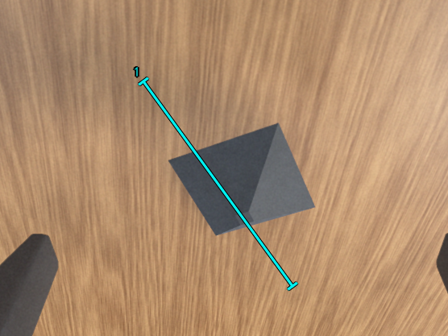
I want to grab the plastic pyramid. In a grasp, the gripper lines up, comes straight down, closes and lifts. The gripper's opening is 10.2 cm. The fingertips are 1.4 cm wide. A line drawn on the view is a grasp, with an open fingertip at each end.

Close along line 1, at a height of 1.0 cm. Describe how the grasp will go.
It slips out of the fingers as they lift.
